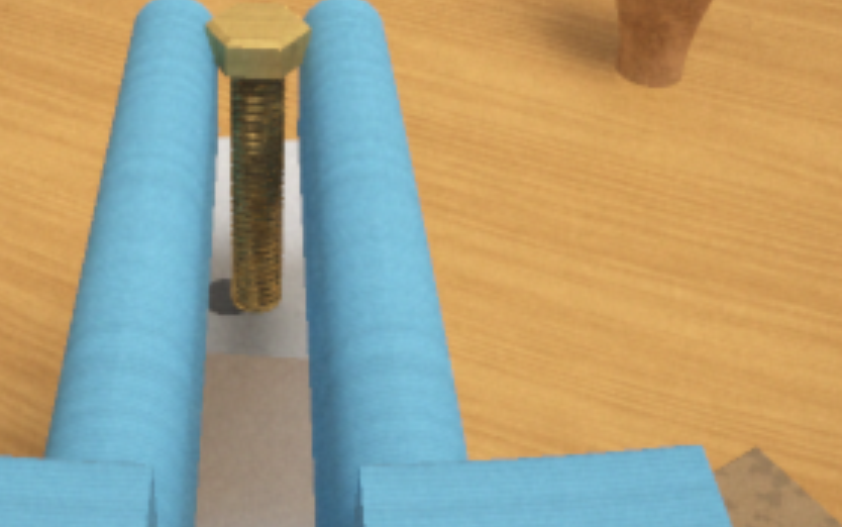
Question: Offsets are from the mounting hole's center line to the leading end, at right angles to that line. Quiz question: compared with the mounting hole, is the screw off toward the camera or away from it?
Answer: Toward it
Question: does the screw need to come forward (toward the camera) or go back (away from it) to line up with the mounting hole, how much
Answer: back, 1.7 mm
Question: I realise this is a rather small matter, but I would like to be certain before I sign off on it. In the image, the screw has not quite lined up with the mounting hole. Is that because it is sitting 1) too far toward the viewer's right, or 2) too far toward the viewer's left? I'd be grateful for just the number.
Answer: 1
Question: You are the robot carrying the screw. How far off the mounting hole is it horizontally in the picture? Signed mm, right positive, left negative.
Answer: +3.2 mm
